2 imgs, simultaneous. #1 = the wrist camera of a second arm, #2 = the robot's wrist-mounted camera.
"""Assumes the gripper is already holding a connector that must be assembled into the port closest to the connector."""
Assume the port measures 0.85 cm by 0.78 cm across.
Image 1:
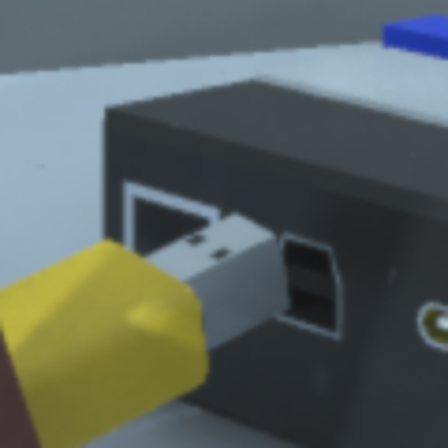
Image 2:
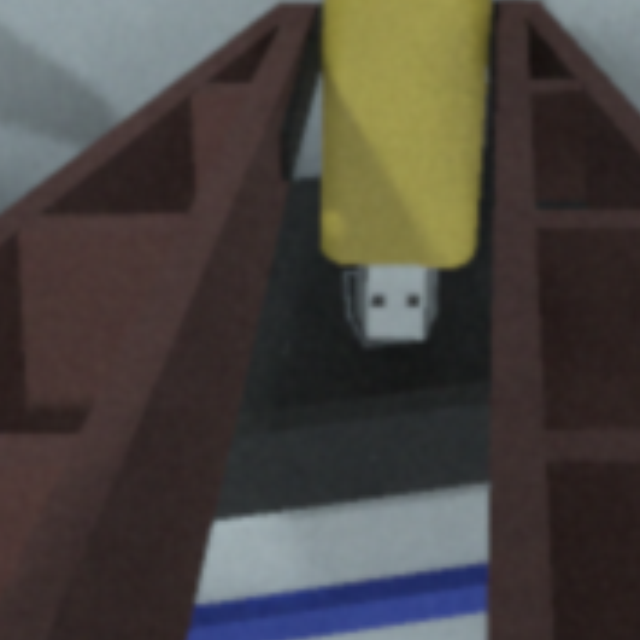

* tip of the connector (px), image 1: (260, 257)
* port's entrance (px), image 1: (307, 284)
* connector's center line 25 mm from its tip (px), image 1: (36, 369)
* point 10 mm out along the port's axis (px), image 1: (226, 305)
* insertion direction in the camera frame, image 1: [0.69, -0.11, 0.71]
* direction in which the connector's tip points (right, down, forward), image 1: [0.73, -0.31, 0.61]
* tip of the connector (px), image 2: (395, 310)
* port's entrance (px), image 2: (391, 304)
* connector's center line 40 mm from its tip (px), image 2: (407, 10)
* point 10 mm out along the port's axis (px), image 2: (389, 256)
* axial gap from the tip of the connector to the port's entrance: 6 mm
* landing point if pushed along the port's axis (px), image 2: (396, 336)
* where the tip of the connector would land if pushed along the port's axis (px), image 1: (306, 246)
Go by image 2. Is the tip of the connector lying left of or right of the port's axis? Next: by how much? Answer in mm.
0 mm
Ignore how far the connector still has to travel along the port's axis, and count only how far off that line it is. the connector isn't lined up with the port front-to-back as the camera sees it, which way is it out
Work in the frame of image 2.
forward, toward the camera
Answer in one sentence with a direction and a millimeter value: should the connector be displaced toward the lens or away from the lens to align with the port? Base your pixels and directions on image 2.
It should be displaced 4 mm away from the lens.
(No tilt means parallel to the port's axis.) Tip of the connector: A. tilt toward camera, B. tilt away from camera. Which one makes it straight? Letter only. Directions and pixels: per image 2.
B
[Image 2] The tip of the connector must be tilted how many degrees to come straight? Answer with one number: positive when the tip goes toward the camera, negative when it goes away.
-13°
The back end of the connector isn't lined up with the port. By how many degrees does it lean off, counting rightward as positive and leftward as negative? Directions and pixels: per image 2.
+3°
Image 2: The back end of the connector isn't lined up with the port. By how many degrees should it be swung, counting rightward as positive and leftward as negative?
-3°
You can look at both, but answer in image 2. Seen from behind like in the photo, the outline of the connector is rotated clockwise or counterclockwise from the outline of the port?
clockwise
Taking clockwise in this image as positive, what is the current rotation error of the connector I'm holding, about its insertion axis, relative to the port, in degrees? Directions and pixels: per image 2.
+9°
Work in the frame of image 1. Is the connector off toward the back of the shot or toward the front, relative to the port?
Toward the front
